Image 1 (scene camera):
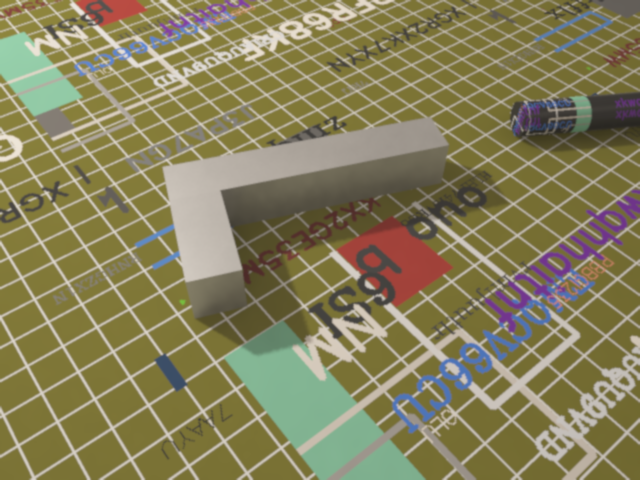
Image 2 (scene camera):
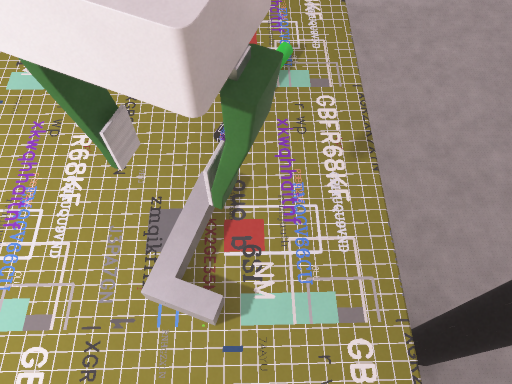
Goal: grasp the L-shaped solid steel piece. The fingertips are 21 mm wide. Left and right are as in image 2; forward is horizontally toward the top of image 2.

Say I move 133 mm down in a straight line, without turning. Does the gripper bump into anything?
Yes.
